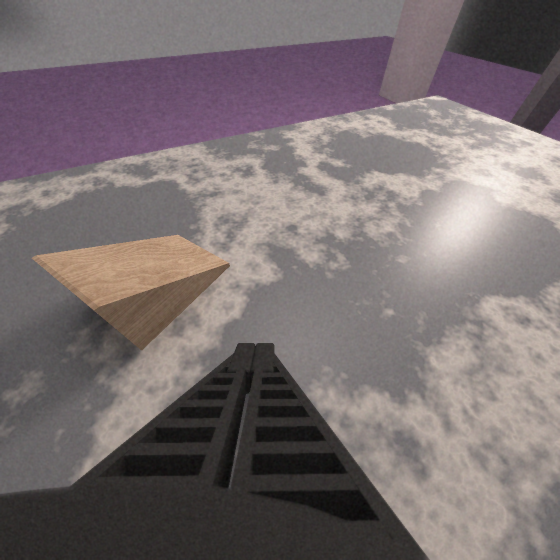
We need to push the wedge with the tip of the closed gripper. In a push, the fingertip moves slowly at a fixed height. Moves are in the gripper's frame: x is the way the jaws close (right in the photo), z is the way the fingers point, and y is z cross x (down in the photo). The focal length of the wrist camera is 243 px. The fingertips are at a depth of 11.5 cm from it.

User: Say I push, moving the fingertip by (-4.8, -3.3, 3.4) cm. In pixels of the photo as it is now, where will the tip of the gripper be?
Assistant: (178, 273)

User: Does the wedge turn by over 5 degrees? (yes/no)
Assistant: yes
